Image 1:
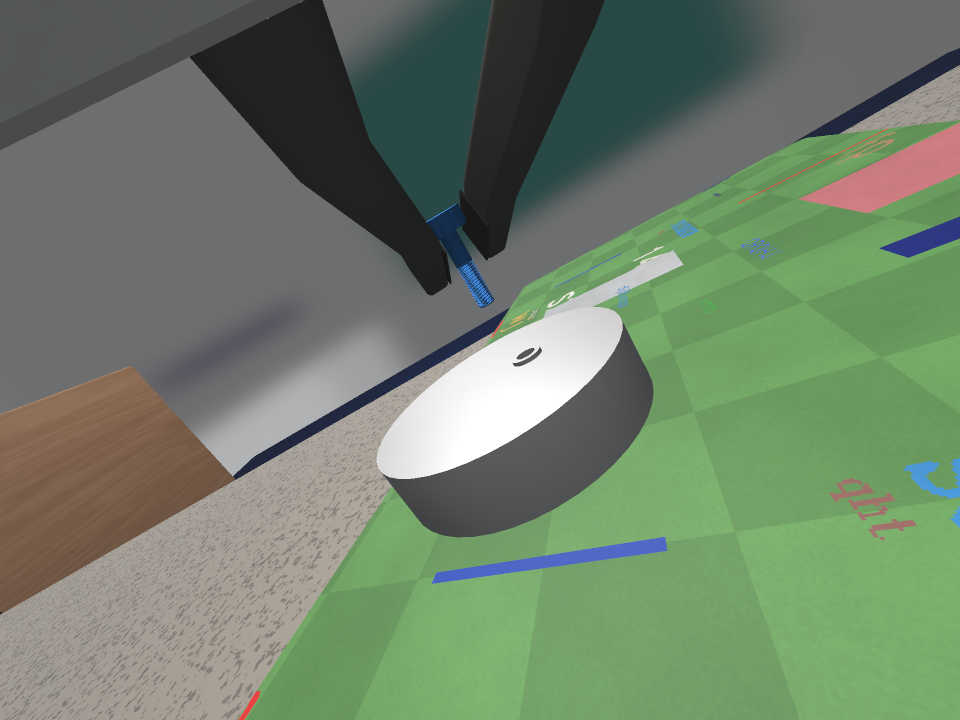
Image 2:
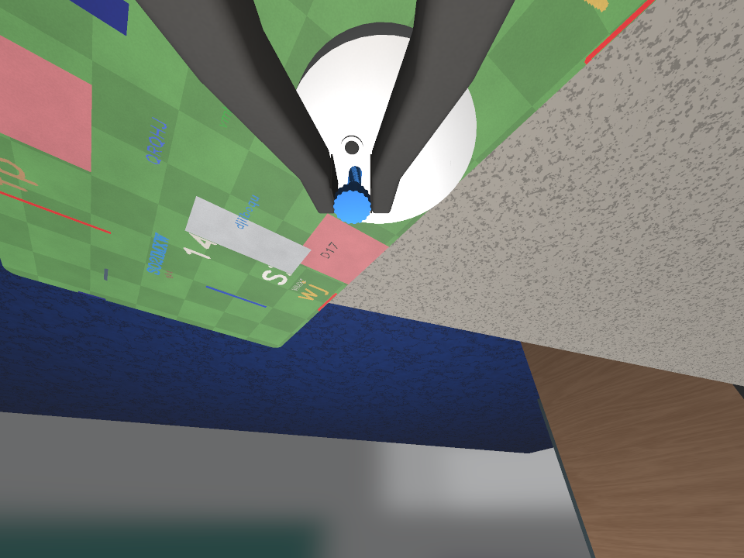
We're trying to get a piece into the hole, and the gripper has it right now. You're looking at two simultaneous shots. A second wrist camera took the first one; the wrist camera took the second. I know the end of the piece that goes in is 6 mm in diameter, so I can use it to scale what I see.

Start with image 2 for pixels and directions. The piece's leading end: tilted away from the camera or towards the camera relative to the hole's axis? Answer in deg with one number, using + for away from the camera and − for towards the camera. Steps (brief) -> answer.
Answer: Leading end at [355, 172]
30 mm back along its center line: [352, 205]
If it were straight, that would be at [352, 213]
The difference has a component of 7.7 px towards the camera
At about 2.1 px/mm, that's 7.7 / 2.1 = 3.7 mm
Its back end leans asin(3.7 / 30) = 7° that way, so its leading end points away from the camera
Final answer: 7
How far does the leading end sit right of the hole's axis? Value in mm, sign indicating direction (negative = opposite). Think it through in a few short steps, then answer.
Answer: Leading end at [355, 172], hole at [351, 147]
Gap along the axis ≈ 22.1 mm
Pushed straight in, it lands at [356, 148]
Its miss has a component of 5.1 px right
Scale that way ≈ 2.01 px/mm
Offset = 5.1 / 2.01 = 2.5 mm
Final answer: 2.5
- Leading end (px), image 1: [486, 303]
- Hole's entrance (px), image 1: [525, 353]
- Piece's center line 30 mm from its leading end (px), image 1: [439, 220]
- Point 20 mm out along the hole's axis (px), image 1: [496, 304]
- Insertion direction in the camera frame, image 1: [0.52, 0.82, 0.25]
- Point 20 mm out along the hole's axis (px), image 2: [350, 169]
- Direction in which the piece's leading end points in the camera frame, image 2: [0.00, -0.69, 0.73]
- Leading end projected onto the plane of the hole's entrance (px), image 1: [519, 357]
